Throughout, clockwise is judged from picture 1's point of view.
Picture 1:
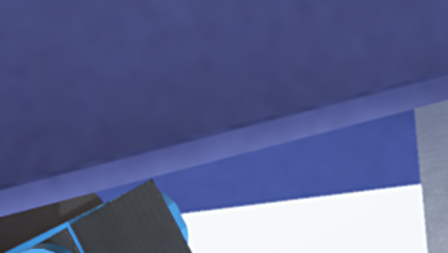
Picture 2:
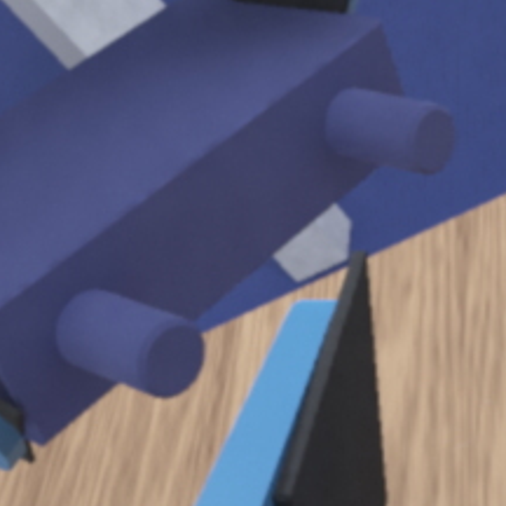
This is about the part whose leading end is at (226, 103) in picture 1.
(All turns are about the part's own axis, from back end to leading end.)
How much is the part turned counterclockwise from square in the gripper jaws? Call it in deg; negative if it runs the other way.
15
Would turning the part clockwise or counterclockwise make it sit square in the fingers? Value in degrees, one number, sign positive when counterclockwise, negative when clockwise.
-15
